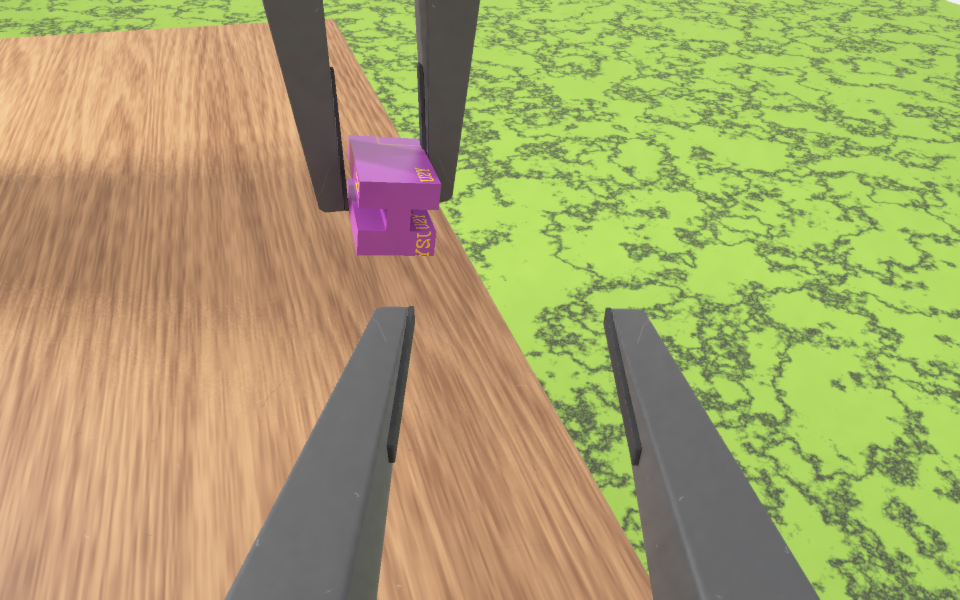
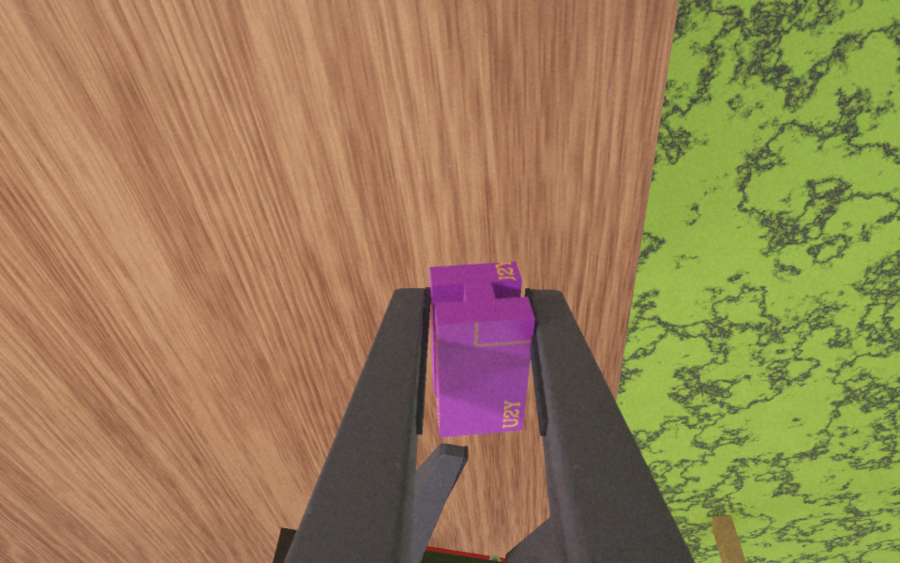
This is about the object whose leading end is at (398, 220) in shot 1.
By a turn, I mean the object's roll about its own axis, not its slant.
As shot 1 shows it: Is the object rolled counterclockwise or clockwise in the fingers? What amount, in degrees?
clockwise, 7°

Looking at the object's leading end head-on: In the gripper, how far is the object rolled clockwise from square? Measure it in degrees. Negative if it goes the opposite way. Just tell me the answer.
7

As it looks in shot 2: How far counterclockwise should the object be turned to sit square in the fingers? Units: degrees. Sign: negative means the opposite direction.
-7

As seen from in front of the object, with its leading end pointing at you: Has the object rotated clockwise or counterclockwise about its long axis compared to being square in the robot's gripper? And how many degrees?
clockwise, 7°
